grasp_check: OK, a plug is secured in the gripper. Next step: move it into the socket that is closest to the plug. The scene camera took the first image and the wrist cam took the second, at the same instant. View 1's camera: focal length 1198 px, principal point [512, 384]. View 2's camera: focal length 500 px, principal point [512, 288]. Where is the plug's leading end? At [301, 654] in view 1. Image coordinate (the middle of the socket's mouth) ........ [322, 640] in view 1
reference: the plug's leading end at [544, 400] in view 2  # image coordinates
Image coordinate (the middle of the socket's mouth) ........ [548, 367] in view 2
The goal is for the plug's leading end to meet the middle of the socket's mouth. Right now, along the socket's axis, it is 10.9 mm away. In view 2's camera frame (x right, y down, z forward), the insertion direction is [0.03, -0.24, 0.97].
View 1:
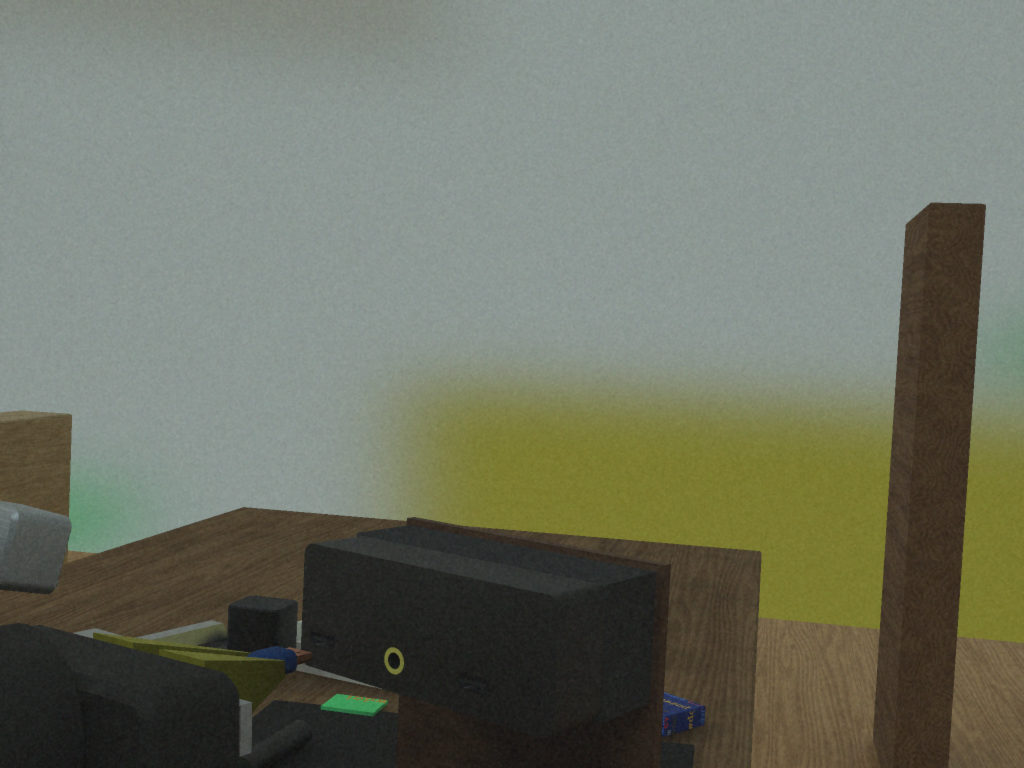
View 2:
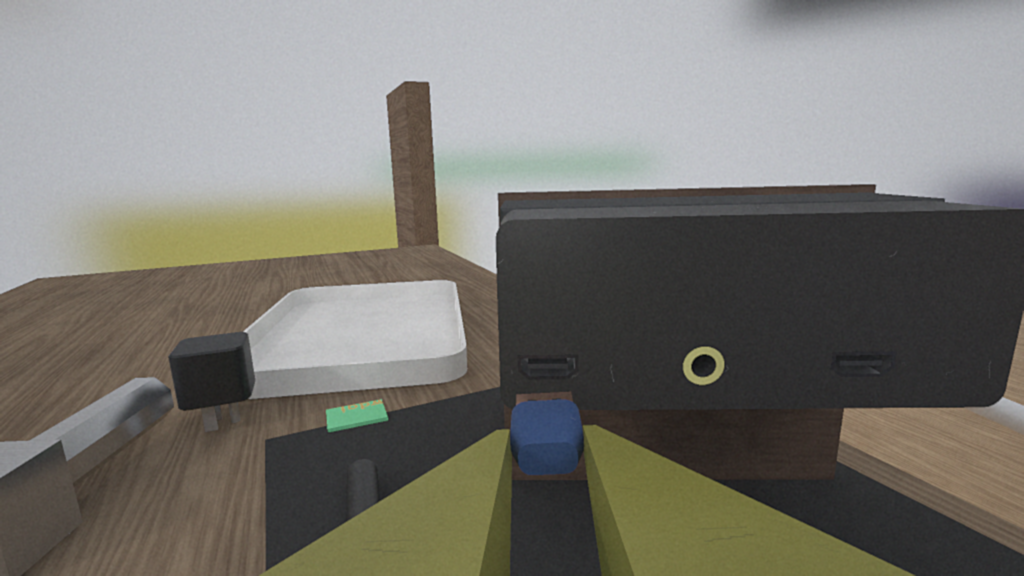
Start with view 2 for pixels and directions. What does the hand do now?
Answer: Twist the plug 3 degrees clockwise, as seen from its tail end. Shift the plug 2 mm right and 5 mm towards the camera. Then push it straight in.
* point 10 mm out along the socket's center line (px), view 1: [305, 644]
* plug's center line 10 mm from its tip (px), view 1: [283, 659]
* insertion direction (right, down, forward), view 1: [0.61, -0.01, 0.79]
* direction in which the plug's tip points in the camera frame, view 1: [0.61, -0.01, 0.79]
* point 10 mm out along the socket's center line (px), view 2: [549, 382]
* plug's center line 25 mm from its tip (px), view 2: [547, 454]
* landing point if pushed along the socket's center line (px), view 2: [543, 382]
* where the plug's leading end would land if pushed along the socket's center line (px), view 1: [319, 650]
